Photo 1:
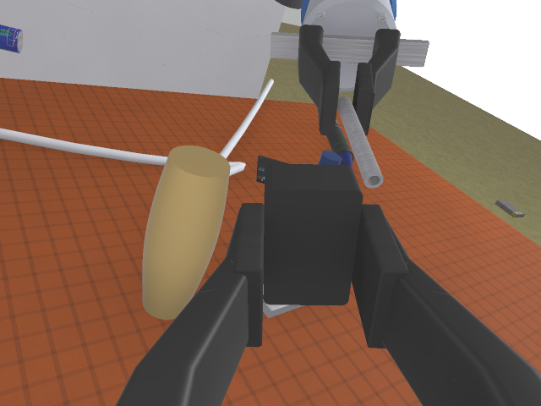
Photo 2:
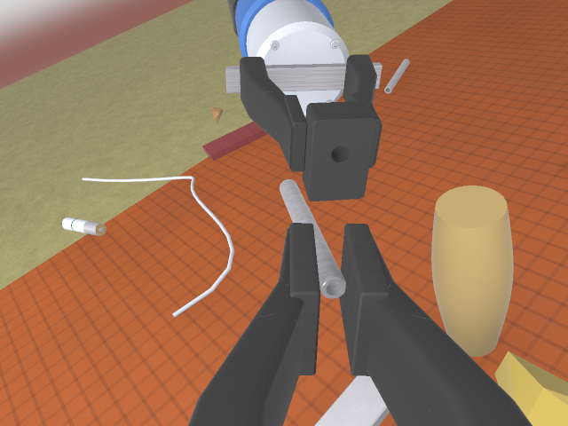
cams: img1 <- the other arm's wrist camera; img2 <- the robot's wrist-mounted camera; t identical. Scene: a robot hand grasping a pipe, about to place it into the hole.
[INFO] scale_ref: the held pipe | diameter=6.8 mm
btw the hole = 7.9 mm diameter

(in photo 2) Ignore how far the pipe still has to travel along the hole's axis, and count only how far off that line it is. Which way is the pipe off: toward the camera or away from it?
Toward the camera, 8.4 mm.
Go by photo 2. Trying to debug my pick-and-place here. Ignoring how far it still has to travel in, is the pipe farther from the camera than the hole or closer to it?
Closer
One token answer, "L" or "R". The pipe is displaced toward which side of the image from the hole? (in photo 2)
L
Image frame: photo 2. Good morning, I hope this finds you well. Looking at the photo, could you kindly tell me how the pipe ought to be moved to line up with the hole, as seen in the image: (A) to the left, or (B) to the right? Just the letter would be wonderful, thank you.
B
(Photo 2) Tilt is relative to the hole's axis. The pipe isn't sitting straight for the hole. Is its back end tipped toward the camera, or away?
Toward
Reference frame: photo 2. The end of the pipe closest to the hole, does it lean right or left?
It leans left.
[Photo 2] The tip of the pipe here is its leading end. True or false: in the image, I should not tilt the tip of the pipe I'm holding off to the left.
True
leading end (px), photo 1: [373, 180]
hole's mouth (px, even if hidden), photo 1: [307, 210]
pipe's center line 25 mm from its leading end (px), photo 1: [359, 143]
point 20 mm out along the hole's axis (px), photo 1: [303, 181]
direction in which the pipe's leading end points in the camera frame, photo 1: [0.05, 0.63, -0.77]
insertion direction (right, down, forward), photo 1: [0.00, 0.50, -0.87]
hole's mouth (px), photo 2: [340, 154]
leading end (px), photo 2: [288, 187]
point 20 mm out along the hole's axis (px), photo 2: [352, 181]
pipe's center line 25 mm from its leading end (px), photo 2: [303, 220]
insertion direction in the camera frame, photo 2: [-0.13, -0.61, 0.78]
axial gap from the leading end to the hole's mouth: 21.5 mm
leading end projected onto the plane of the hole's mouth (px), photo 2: [280, 157]
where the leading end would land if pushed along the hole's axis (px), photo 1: [388, 212]
